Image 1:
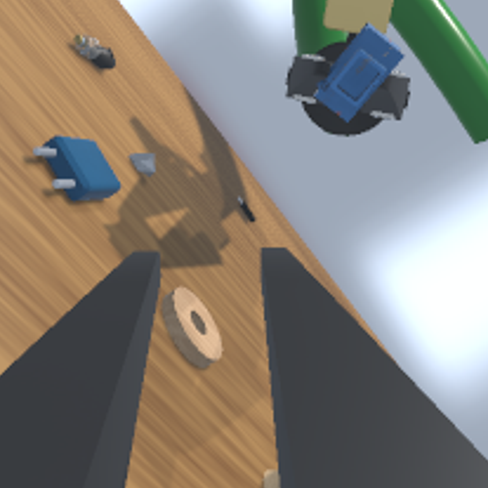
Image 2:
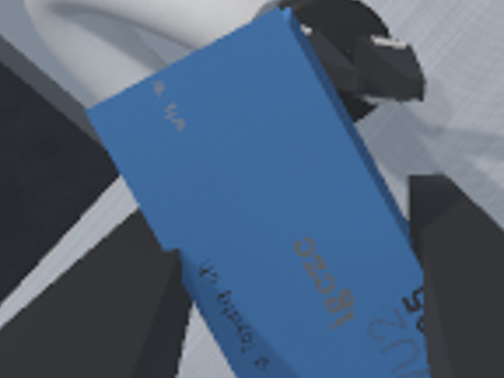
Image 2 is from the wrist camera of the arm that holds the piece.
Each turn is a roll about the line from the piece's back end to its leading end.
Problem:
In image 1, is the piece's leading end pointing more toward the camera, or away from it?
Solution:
toward
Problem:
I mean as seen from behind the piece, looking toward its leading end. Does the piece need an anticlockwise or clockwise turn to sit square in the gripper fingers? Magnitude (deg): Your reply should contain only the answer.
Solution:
clockwise, 27°
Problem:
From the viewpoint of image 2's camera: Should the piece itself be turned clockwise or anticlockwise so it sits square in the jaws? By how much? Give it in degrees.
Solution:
clockwise, 27°
